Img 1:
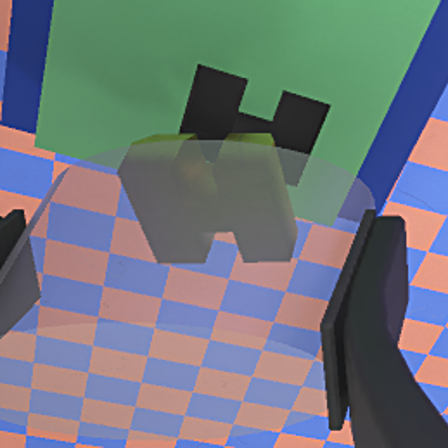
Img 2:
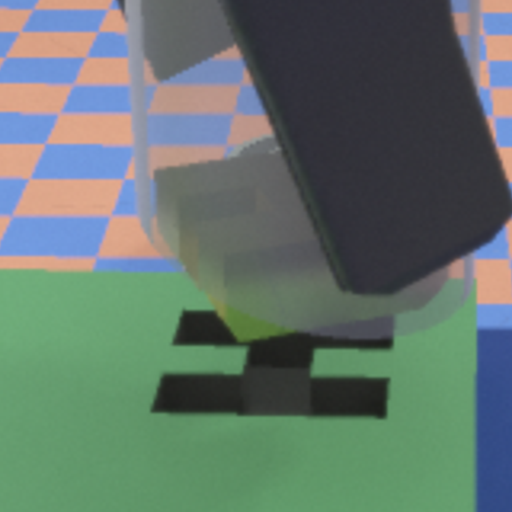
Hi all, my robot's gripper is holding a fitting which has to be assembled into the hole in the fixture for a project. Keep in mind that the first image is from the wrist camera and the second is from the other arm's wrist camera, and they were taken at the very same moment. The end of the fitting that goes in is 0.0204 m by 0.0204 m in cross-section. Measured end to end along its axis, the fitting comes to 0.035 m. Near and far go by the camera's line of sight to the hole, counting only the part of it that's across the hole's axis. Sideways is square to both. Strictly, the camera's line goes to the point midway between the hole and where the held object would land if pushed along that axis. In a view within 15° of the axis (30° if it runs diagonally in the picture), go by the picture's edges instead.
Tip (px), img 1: (225, 173)
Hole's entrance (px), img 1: (250, 129)
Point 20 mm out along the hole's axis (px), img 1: (214, 226)
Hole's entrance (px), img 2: (278, 361)
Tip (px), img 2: (299, 286)
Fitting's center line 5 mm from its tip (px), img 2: (298, 235)
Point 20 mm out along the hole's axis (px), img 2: (274, 160)
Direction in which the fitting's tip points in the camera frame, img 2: [-0.01, 0.91, 0.41]
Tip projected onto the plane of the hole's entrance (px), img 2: (300, 367)
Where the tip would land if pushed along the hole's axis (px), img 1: (239, 135)
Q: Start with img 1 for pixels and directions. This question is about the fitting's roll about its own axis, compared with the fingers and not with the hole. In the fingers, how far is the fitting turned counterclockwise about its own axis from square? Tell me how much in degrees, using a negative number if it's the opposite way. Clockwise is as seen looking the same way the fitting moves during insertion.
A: 0.0
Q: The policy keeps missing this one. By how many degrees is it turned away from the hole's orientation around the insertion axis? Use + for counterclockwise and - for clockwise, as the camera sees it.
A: 25.0°
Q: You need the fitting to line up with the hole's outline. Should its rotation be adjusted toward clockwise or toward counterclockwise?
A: It should be adjusted toward clockwise.
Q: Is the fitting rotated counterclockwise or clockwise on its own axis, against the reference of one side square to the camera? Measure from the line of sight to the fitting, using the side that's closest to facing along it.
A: Counterclockwise
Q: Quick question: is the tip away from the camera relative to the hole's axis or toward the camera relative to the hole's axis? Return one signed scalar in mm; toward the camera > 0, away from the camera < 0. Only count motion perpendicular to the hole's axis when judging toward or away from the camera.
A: -2.1
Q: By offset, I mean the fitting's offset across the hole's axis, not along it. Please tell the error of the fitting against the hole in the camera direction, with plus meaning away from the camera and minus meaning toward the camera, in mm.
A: +2.1 mm
